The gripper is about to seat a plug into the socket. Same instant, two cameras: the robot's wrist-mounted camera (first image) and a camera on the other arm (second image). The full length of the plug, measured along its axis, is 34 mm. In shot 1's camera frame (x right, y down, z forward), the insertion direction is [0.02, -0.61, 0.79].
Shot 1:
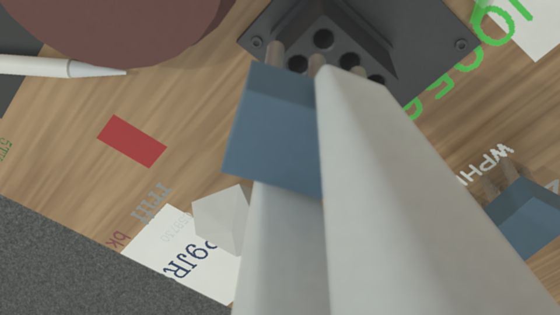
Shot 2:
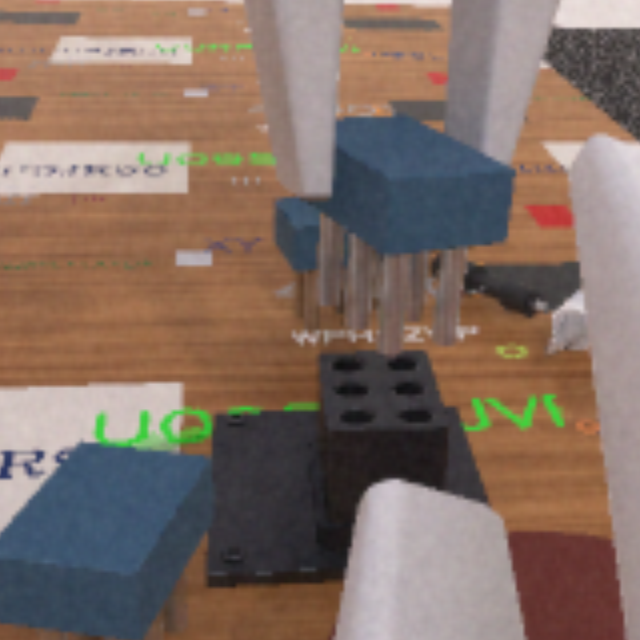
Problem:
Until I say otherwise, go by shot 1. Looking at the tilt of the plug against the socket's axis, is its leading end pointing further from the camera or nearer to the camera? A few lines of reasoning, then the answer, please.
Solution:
Leading end at (309, 78)
30 mm back along its center line: (308, 144)
If it were straight, that would be at (313, 139)
The difference has a component of 4.0 px further from the camera
At about 3.4 px/mm, that's 4.0 / 3.4 = 1.2 mm
Its back end leans asin(1.2 / 30) = 2° that way, so its leading end points nearer to the camera
=> Nearer

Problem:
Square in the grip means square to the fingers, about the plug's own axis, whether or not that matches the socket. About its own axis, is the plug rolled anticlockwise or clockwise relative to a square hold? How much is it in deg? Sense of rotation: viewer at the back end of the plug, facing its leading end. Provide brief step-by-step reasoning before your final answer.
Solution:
Across its leading end, its midline runs from (264, 65) to (354, 92)
Square in the fingers, that would run from (266, 59) to (351, 97)
So it's rolled about 9° anticlockwise
=> Anticlockwise, 9°

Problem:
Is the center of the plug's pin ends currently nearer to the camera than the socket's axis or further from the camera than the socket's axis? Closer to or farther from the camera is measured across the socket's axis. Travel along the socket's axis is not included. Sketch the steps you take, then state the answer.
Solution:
Shot 1: leading end at (309, 78), socket at (337, 75)
Shot 2: leading end at (384, 321), socket at (380, 387)
Let g be the gap along the axis, d the offset away from shot 1's camera, and s the offset to the right in shot 1
s ≈ -8.3 mm
In shot 1 it looks -0.3 mm out along the axis: 0.48 g + 0.88 d + 0.05 s = -0.3
In shot 2 it looks 12.7 mm out along the axis: 0.9 g + 0.37 d + 0.25 s = 12.7
Solving: g = 21.1 mm, d = -11.4 mm
=> Nearer

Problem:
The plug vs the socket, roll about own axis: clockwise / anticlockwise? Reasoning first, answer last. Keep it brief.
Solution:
Across its leading end, its midline runs from (264, 65) to (354, 92)
Matched to the socket, that would run from (273, 49) to (343, 106)
So it's rolled about 24° anticlockwise
=> Anticlockwise

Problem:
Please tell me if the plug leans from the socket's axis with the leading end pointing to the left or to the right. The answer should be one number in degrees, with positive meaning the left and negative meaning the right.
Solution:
-2

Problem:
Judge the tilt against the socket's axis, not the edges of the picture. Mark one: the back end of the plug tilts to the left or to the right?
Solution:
left
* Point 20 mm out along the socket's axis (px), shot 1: (341, 107)
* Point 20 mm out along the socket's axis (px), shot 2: (382, 298)
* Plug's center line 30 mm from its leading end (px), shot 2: (397, 166)
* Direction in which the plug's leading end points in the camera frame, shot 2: [-0.10, 0.88, 0.46]
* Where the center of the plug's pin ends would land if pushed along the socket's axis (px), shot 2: (381, 419)
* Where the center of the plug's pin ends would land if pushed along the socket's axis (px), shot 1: (308, 46)

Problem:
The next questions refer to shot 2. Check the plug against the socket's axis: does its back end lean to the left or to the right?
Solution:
Right

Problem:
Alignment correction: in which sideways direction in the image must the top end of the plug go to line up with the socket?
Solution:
Left
